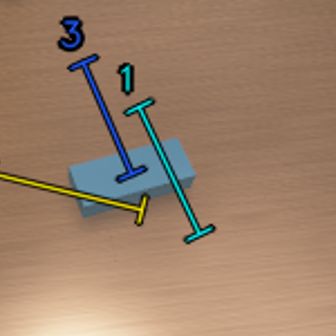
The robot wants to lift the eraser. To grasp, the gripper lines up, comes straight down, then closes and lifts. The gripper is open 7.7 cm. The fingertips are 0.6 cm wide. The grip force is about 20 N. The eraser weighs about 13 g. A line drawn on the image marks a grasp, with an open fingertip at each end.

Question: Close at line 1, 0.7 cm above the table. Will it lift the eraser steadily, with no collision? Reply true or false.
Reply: true
